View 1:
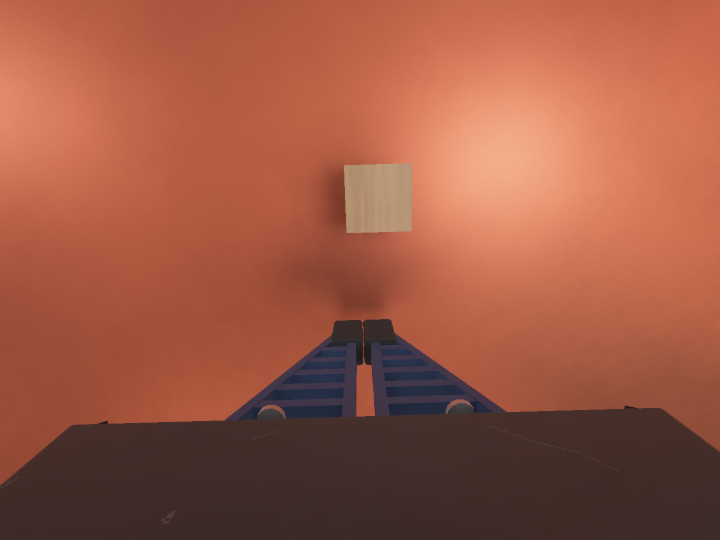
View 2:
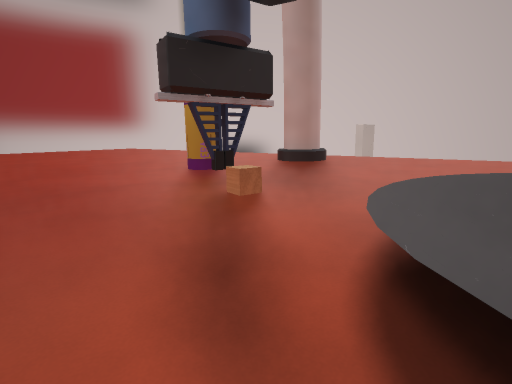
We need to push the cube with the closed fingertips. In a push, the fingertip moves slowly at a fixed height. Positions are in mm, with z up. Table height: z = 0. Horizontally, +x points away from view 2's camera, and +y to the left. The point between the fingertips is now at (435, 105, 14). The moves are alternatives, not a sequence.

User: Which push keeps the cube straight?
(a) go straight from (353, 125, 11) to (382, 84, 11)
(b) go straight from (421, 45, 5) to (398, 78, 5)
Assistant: (b)
